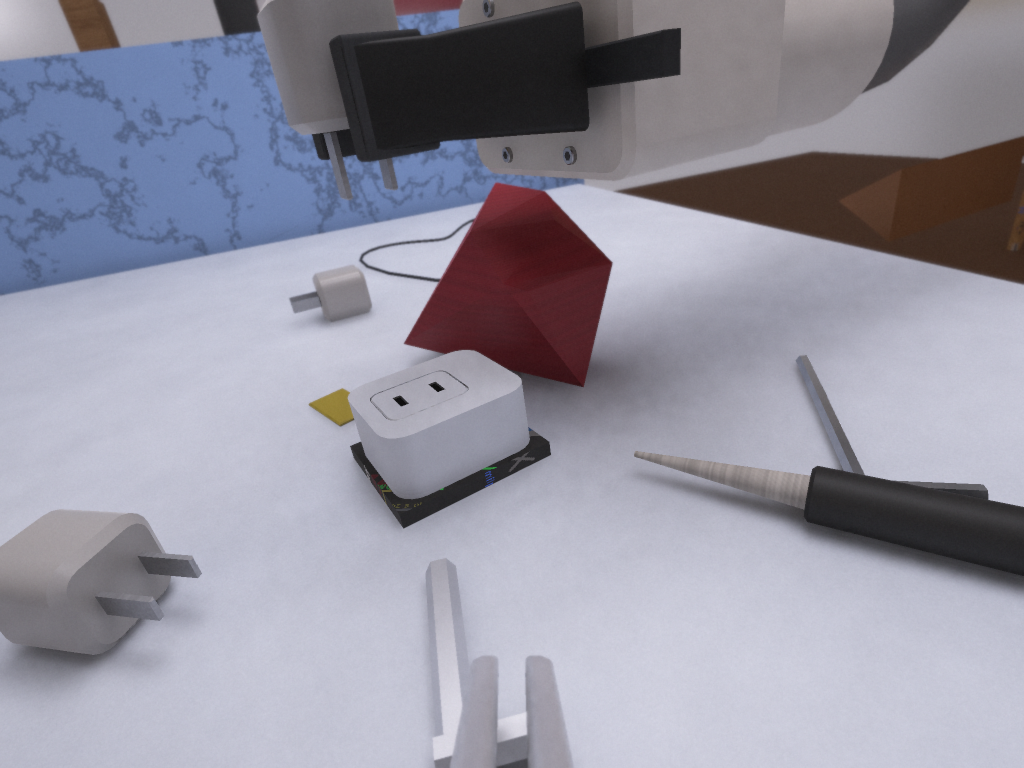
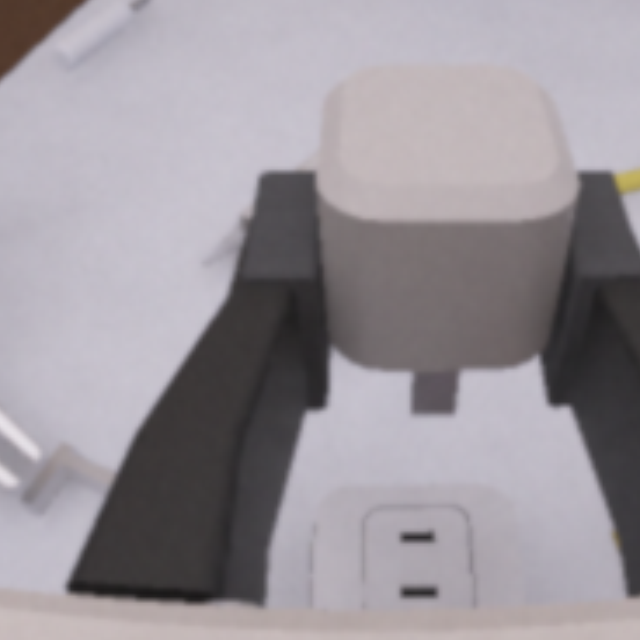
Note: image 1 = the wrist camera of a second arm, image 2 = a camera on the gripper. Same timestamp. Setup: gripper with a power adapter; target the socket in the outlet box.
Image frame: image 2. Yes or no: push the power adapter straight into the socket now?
Yes. It's lined up and straight, so push it straight in.
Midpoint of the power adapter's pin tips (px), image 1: (369, 194)
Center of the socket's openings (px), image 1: (418, 393)
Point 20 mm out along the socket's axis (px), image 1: (405, 336)
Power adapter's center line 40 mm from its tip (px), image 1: (326, 17)
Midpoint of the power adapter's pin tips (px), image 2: (431, 377)
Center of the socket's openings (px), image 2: (418, 564)
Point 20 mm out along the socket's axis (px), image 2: (421, 517)
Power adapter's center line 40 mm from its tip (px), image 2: (443, 153)
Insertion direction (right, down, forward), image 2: [0.01, 0.74, 0.68]
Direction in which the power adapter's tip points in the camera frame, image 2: [0.01, 0.74, 0.68]
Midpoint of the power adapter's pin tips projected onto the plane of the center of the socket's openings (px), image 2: (418, 563)
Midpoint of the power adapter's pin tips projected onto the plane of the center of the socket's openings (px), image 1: (418, 393)
